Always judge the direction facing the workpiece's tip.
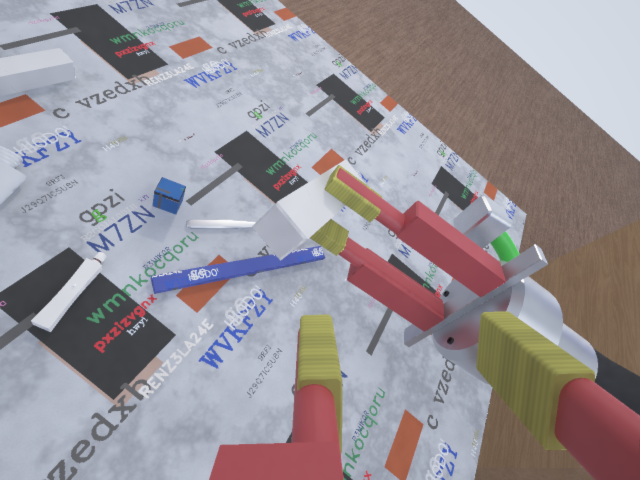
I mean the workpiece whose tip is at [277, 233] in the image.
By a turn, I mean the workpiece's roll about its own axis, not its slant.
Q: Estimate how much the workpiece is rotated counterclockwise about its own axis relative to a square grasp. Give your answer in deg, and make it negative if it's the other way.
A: -8
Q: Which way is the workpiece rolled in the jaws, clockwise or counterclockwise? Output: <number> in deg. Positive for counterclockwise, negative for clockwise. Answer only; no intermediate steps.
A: -8
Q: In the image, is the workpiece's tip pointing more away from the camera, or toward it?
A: Toward
